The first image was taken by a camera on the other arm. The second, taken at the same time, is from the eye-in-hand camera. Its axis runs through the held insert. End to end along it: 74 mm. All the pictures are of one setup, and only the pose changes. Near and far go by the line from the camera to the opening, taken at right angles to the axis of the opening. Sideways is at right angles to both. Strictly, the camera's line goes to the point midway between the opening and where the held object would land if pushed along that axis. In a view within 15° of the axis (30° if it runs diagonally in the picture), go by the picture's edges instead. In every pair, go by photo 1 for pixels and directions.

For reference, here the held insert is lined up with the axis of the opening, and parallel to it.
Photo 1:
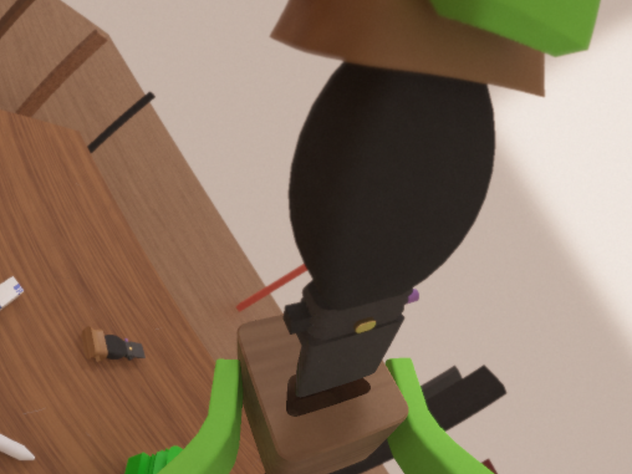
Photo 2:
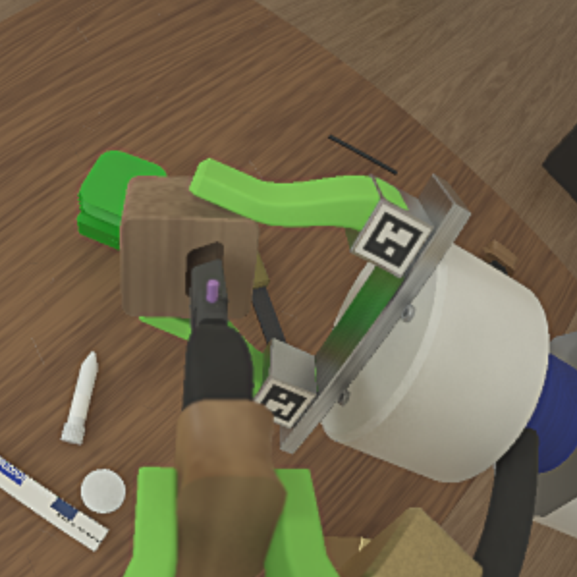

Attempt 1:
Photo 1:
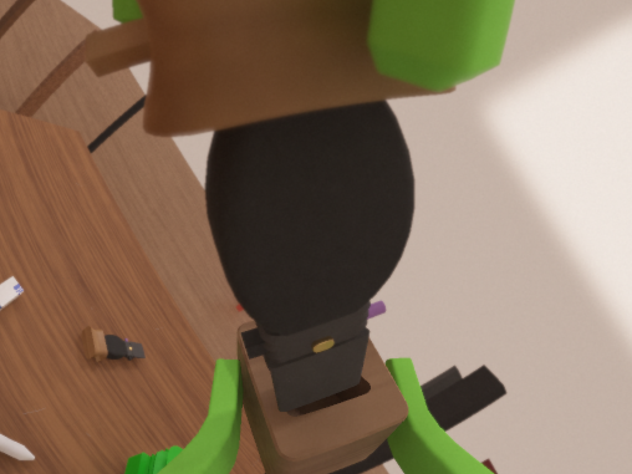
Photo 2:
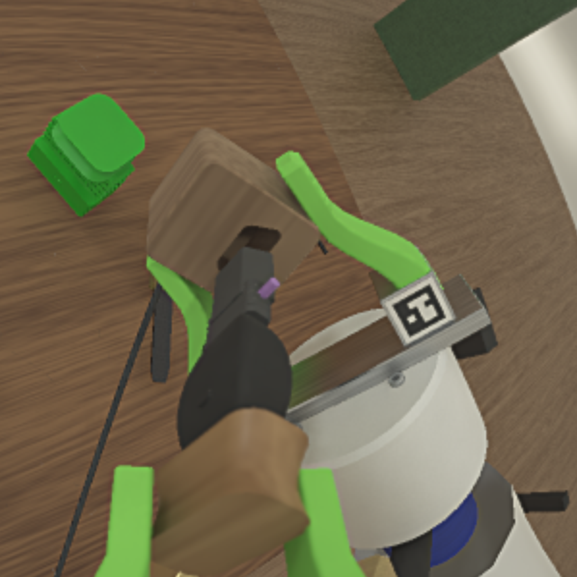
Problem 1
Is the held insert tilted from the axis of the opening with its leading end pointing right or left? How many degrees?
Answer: Right, 9°

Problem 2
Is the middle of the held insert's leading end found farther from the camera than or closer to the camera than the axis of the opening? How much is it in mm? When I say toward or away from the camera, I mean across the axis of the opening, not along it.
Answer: Closer, 2 mm

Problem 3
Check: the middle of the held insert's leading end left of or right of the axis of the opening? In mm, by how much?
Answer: Left, 2 mm
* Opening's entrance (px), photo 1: [324, 386]
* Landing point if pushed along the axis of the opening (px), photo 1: [312, 391]
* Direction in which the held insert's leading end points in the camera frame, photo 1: [0.10, 0.73, 0.68]

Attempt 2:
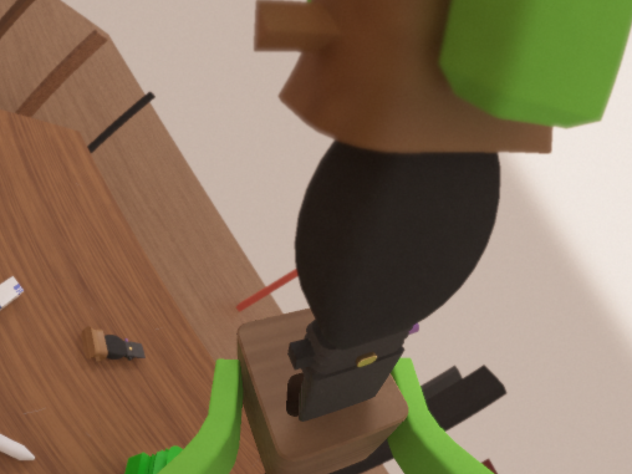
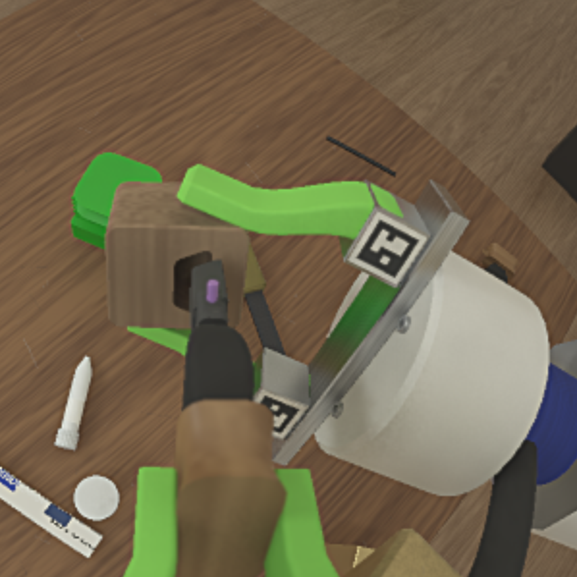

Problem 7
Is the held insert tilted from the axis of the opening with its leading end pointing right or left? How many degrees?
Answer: 0°

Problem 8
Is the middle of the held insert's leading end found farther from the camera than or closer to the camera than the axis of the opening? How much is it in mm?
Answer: Closer, 2 mm

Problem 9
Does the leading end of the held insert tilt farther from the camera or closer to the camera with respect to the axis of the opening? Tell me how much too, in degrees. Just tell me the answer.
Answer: 0°

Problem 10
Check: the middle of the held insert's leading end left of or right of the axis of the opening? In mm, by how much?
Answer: Right, 2 mm
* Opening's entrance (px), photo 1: [324, 386]
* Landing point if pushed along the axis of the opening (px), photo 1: [330, 398]
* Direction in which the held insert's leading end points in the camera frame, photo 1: [-0.06, 0.73, 0.68]

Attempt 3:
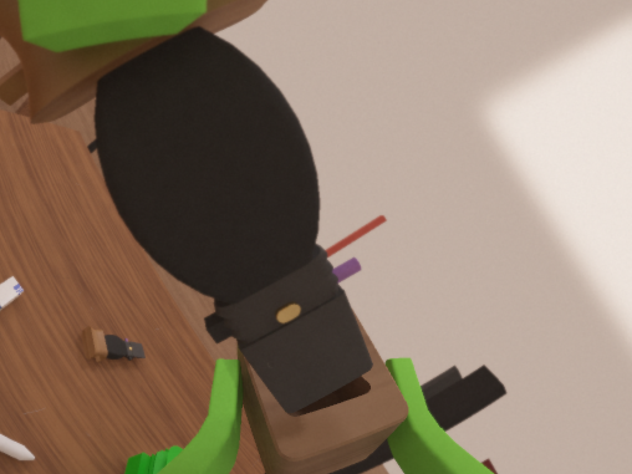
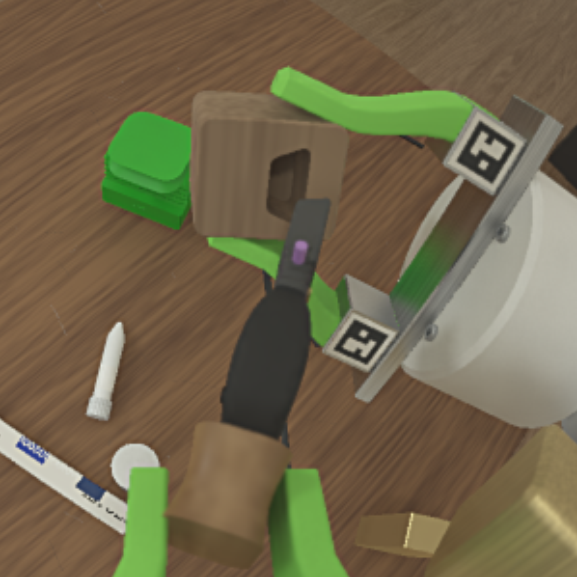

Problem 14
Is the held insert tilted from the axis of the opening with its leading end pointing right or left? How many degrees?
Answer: Right, 30°

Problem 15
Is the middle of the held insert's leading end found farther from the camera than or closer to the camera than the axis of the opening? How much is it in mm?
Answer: Closer, 5 mm

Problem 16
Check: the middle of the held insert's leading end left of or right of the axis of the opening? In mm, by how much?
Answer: Left, 1 mm
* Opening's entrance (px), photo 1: [324, 386]
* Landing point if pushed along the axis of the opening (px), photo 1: [314, 404]
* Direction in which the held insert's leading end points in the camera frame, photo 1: [0.41, 0.78, 0.47]

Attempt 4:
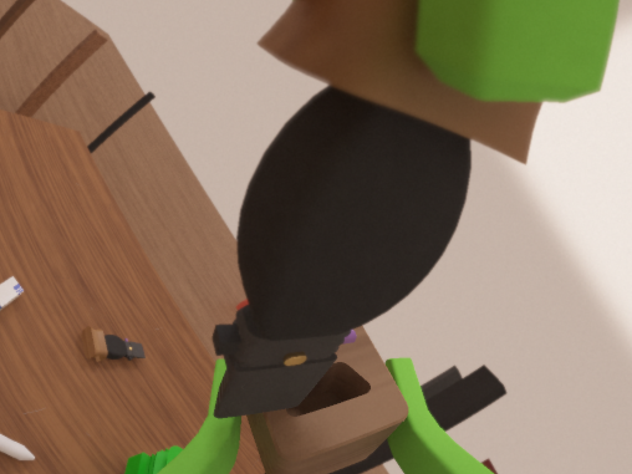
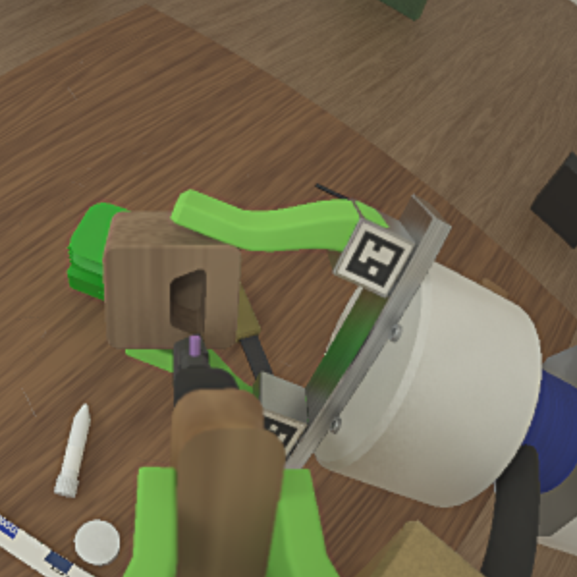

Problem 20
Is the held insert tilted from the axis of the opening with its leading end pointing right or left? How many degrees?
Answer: Left, 13°

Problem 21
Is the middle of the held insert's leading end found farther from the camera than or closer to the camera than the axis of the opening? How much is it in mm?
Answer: Closer, 8 mm

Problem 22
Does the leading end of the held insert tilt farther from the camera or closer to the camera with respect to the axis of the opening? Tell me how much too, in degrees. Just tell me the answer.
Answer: Closer, 5°

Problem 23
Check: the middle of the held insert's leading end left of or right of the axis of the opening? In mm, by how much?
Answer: Left, 14 mm
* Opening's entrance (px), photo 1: [324, 386]
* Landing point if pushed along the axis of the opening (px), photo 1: [252, 405]
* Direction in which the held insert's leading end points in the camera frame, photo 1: [-0.29, 0.72, 0.63]

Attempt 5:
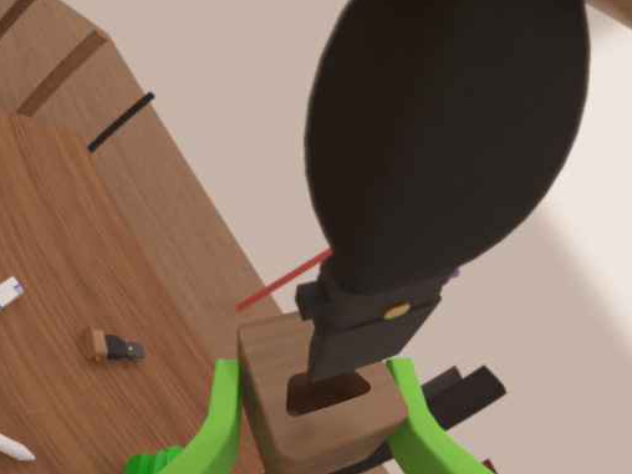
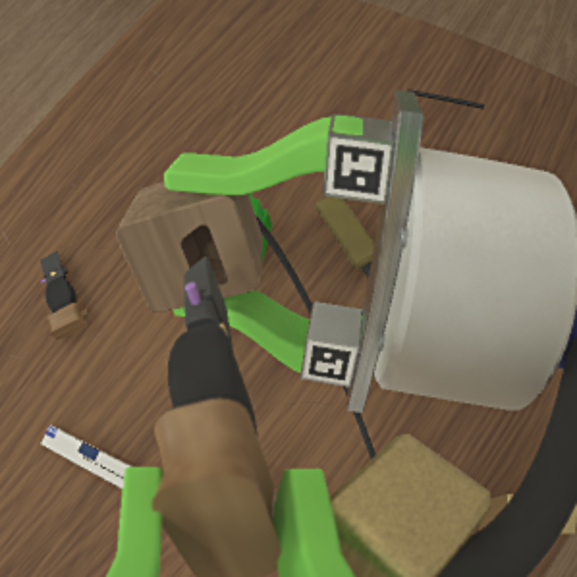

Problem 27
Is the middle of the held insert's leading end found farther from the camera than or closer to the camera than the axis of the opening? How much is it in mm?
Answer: Closer, 2 mm

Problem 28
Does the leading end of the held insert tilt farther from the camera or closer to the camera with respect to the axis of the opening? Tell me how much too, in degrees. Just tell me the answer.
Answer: Farther, 9°

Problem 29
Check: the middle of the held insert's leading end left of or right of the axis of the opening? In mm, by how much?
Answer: Right, 2 mm
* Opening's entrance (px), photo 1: [324, 386]
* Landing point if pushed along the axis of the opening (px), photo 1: [329, 395]
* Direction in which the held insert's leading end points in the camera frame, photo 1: [-0.04, 0.61, 0.79]
